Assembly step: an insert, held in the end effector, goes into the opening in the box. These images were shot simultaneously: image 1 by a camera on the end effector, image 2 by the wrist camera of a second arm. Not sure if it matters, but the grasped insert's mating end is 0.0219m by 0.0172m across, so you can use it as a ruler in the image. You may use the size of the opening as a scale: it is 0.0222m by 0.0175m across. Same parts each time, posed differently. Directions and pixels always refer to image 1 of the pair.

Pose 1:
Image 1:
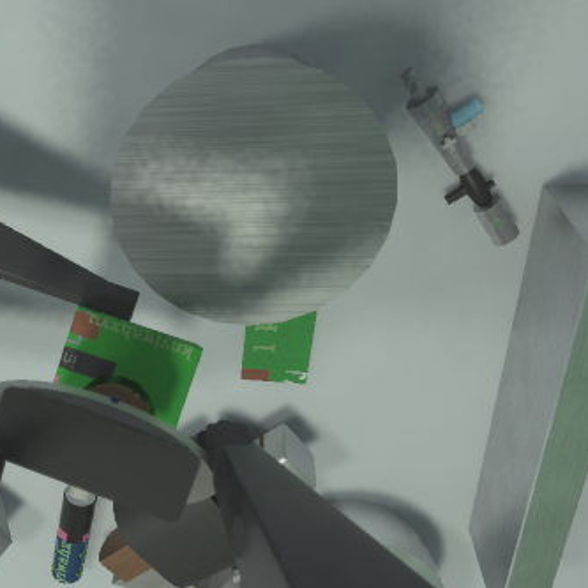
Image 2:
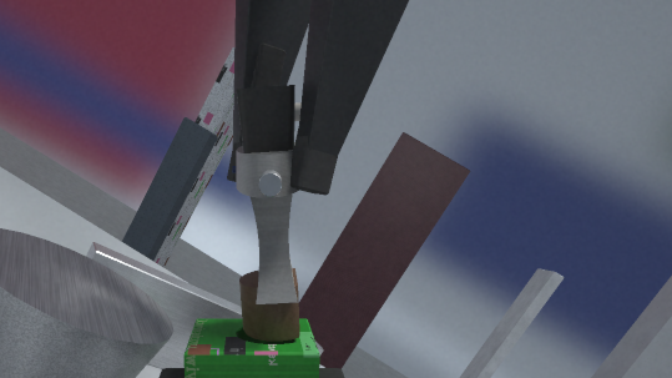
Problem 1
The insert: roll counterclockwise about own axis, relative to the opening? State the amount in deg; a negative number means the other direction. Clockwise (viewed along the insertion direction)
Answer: -2
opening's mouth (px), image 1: (113,416)

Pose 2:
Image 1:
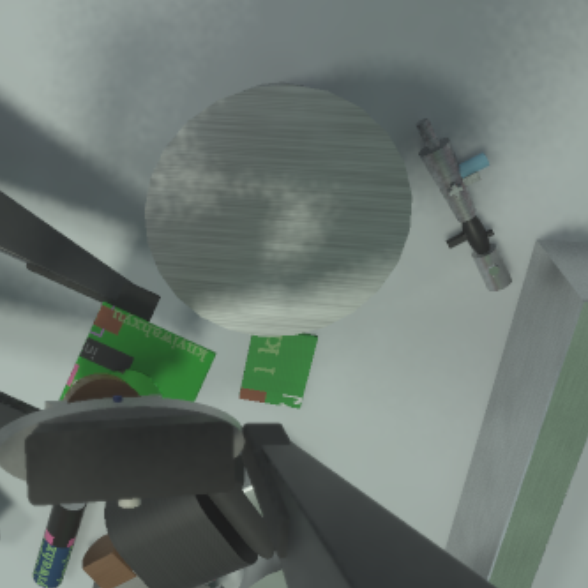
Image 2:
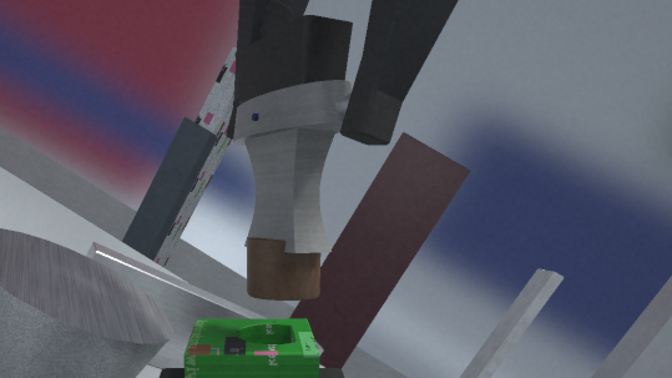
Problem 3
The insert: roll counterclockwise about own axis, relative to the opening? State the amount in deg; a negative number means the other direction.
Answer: 27
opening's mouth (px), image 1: (126,408)
